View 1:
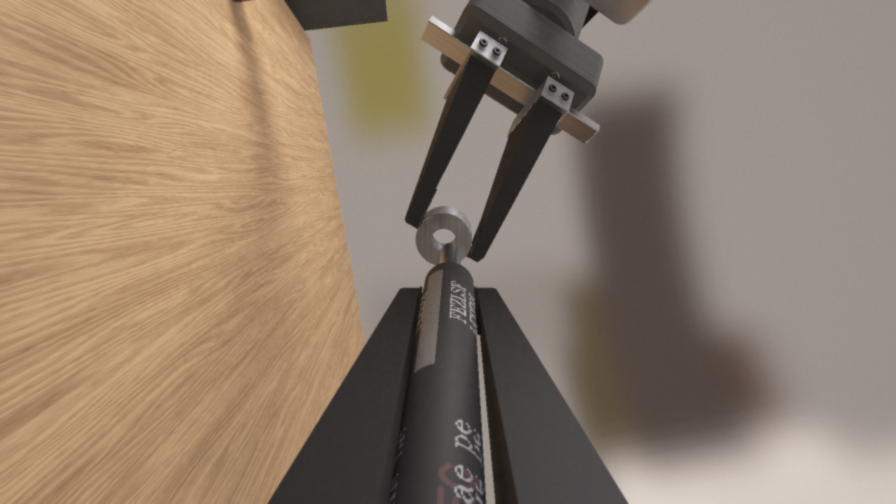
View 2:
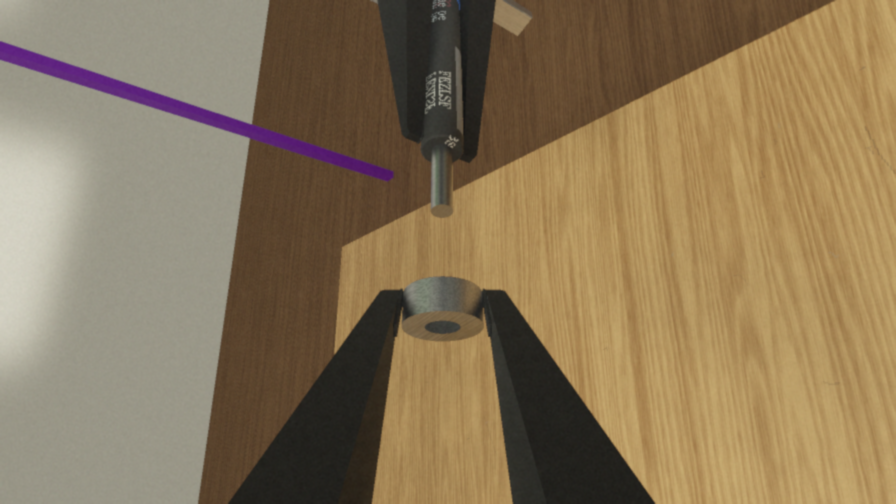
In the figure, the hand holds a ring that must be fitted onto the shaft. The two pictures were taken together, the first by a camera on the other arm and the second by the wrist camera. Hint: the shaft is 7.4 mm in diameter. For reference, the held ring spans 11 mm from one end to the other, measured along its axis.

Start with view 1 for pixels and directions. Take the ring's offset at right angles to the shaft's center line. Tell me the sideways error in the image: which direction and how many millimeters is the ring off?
Left, 3.2 mm

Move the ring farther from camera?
No
